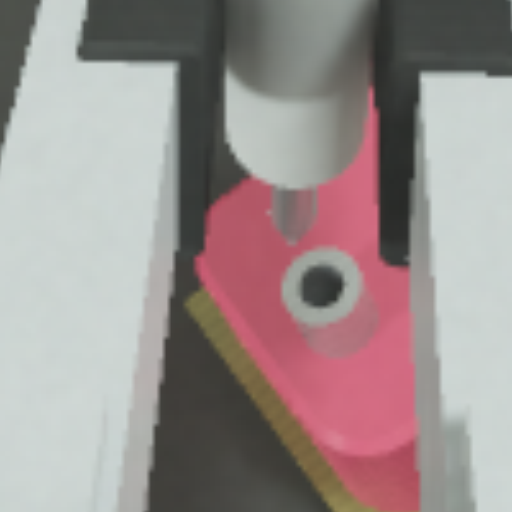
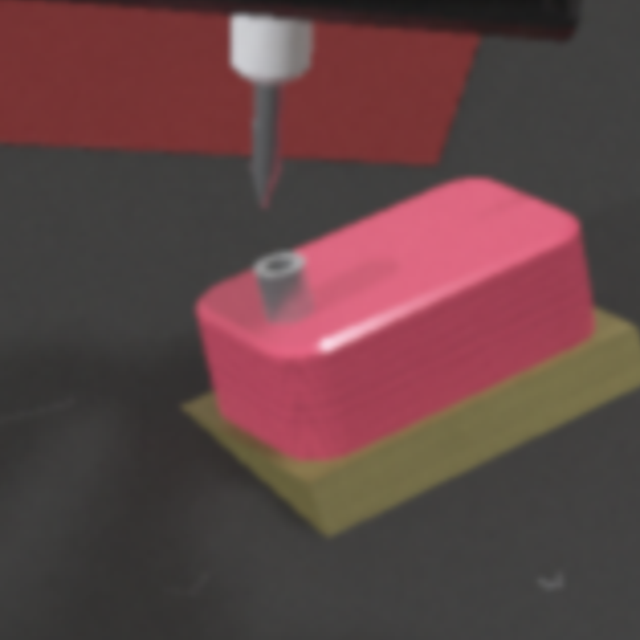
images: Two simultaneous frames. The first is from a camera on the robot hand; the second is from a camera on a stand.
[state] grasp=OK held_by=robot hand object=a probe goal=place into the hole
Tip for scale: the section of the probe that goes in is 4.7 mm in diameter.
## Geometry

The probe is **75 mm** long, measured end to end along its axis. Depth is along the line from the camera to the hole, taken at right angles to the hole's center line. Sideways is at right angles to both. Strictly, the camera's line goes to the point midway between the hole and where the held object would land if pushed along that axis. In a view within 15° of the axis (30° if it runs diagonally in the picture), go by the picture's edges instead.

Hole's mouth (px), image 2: (279, 264)
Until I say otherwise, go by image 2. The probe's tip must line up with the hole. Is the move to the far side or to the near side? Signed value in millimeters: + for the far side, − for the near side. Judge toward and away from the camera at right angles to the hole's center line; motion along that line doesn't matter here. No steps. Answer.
-0.2
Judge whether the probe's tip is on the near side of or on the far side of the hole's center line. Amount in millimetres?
0.2 mm to the far side
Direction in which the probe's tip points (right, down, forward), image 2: [-0.05, 0.90, 0.43]
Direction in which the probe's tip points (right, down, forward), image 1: [-0.01, 0.60, 0.80]
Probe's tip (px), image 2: (263, 207)
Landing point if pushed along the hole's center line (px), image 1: (315, 285)
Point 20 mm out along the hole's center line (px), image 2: (256, 159)
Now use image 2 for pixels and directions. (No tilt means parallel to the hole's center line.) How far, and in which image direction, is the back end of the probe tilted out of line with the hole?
13.7° to the right
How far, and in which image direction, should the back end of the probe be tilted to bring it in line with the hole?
13.7° to the left
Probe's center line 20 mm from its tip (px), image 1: (295, 157)
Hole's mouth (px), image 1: (321, 286)
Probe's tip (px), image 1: (292, 242)
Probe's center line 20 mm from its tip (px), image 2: (268, 99)
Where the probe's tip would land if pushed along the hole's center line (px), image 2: (275, 265)
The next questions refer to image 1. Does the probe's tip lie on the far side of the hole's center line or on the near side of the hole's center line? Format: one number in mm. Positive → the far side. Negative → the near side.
0.4
